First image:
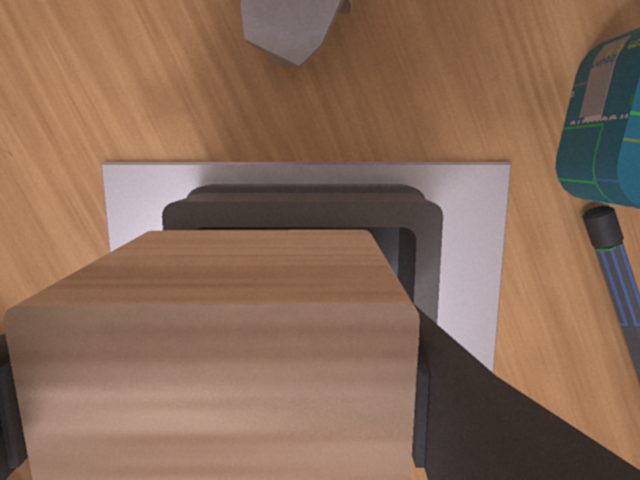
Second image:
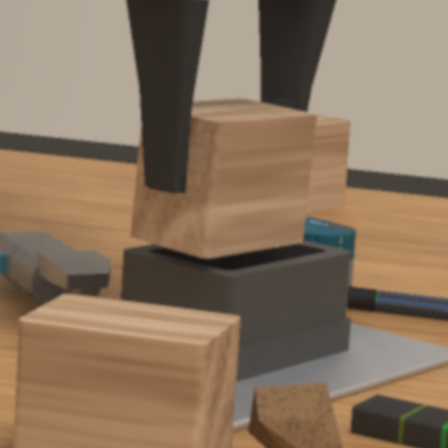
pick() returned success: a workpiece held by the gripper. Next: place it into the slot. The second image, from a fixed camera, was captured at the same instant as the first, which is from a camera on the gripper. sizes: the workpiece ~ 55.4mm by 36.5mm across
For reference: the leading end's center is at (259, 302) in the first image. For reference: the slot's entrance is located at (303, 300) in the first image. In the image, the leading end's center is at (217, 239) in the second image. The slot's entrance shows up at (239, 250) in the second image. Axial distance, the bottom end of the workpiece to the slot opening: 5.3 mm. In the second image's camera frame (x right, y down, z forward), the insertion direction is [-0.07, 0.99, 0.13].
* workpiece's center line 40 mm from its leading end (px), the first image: (228, 396)
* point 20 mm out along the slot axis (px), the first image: (299, 331)
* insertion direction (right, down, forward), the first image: [0.00, -0.19, 0.98]
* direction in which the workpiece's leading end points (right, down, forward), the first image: [-0.01, -0.23, 0.97]
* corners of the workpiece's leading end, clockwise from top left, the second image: (127, 236), (228, 221), (305, 242), (205, 259)
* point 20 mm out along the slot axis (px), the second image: (242, 196)
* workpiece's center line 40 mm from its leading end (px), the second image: (229, 129)
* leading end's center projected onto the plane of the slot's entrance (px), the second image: (217, 253)
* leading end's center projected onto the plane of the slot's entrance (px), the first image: (262, 295)

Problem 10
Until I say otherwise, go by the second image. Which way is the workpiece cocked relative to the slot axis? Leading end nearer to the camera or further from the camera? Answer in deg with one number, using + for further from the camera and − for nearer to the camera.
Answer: 1

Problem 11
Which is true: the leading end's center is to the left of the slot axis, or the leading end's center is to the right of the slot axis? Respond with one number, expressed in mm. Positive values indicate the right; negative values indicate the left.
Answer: -7.9

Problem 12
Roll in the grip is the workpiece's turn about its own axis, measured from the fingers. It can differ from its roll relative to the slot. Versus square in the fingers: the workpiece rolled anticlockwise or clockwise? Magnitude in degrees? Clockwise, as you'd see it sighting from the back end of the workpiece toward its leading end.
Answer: 0 degrees

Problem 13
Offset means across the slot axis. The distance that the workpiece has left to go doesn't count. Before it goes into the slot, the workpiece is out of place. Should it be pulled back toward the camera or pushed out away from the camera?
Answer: Pushed out

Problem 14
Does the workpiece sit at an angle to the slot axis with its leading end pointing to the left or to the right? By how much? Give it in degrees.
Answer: left, 2 degrees

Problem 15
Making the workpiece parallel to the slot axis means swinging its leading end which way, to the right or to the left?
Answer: right

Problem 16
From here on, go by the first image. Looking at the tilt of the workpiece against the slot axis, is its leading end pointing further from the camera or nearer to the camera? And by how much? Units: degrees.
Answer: nearer, 2 degrees

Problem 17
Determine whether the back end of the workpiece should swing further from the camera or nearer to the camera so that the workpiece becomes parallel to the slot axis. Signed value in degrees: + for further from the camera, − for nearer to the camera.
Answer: -2
